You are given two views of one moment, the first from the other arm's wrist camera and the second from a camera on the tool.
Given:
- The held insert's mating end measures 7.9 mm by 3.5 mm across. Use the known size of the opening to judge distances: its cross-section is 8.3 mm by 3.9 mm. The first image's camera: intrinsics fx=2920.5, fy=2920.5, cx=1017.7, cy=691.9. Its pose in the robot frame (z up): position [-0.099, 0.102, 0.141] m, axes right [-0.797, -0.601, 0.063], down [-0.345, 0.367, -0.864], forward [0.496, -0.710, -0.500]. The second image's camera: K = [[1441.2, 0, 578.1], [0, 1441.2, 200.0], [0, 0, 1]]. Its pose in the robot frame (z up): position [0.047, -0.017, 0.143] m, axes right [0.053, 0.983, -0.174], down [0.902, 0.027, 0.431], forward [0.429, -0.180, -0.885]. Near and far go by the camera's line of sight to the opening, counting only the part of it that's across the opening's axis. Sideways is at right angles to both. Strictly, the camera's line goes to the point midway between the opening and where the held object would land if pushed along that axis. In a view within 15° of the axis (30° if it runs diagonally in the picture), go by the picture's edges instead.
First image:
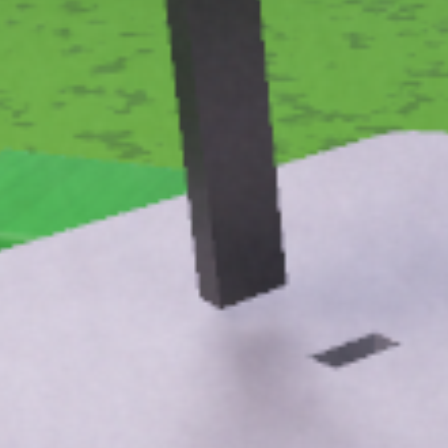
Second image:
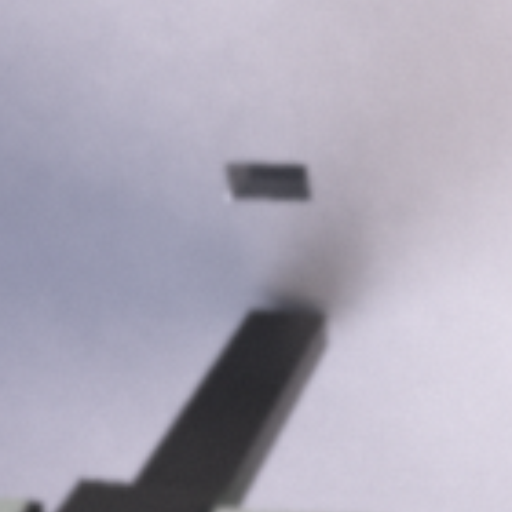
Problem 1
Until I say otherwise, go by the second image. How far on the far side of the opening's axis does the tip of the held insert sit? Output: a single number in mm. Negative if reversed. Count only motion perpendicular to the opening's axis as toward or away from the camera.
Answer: 11
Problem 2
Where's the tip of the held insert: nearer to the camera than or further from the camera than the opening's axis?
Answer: further
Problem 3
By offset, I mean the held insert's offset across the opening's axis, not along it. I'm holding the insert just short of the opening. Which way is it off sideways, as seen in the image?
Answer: Right.
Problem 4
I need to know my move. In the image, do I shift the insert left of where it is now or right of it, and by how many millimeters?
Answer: Left of it, 10 mm
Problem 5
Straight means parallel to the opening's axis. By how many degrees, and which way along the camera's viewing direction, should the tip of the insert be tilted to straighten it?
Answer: 5° toward the camera
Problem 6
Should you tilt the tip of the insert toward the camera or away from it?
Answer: toward
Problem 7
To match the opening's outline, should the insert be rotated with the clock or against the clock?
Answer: against
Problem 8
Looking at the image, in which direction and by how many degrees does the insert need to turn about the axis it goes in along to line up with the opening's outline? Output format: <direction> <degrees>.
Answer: counterclockwise 5
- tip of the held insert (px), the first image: (243, 291)
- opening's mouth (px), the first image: (354, 349)
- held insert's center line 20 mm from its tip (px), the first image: (223, 103)
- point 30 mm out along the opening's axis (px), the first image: (338, 47)
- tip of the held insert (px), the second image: (289, 327)
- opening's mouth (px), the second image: (267, 182)
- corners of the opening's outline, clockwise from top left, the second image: (223, 163), (305, 165), (310, 202), (230, 199)
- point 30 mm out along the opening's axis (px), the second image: (127, 343)
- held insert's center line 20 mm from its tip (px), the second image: (224, 432)
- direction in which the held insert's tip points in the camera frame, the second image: [0.10, -0.38, 0.92]
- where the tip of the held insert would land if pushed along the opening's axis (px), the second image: (295, 318)
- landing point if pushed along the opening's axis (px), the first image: (244, 308)
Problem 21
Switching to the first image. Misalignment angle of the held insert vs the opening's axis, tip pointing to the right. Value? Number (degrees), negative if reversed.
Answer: 1
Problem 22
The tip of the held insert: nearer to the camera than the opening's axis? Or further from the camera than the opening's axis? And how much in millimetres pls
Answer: 11 mm further
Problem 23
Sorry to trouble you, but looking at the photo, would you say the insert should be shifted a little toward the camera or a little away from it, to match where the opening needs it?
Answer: toward
